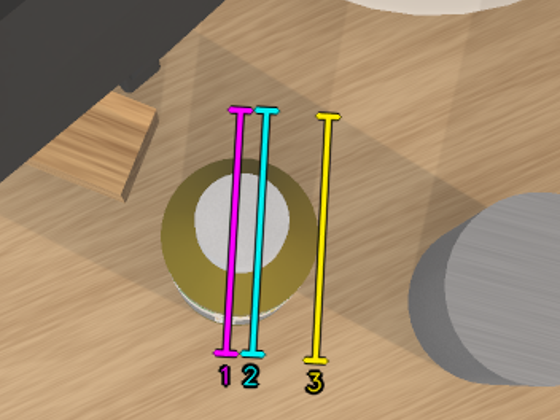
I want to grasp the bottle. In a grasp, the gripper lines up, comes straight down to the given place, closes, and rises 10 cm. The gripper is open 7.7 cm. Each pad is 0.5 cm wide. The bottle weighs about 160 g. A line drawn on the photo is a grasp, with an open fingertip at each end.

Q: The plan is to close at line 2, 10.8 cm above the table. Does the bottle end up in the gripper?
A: Yes.
